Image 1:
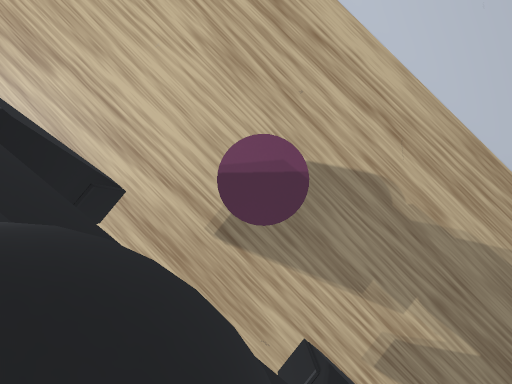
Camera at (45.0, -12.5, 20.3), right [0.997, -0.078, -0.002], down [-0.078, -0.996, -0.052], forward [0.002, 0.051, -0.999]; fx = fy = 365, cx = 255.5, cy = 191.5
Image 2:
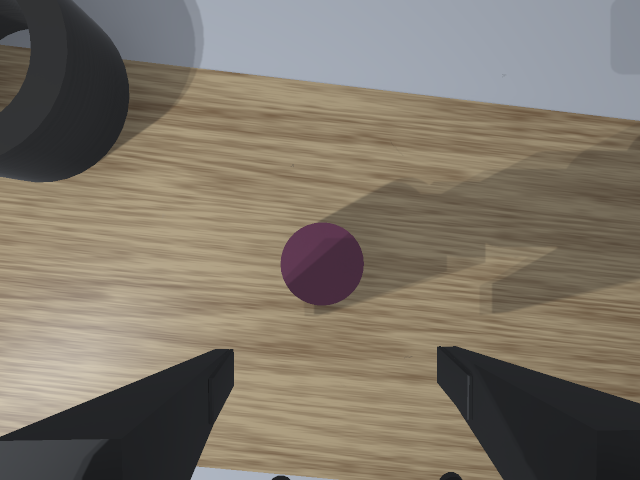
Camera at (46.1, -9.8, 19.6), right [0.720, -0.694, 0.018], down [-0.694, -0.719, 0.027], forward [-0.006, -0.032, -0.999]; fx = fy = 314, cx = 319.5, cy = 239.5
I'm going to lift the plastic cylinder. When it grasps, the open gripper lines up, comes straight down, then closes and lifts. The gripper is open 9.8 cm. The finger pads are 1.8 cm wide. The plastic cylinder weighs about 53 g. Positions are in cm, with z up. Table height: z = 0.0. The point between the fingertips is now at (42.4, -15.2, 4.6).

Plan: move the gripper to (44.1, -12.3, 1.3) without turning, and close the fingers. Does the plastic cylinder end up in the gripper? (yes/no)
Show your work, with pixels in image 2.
Open fingertips: (234, 286) and (402, 284)
Their height above the table: 1.3 cm
Way in: clear.
The fingers overlap it by 3.8 cm from their tips.
Width at the pads: 3.4 cm
Once gripped, the pads press on it about 25° from head-on.
Weight: about 53 g
Center of mass: (321, 259), 1.5 cm horizontally from the middle of where it's gripped
The pads can hold that.
Answer: yes

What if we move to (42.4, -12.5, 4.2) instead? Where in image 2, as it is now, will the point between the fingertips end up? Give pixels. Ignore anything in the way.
(296, 322)

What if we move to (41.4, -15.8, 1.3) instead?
(326, 359)

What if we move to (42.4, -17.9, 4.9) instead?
(374, 407)

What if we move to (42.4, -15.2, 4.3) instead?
(335, 363)
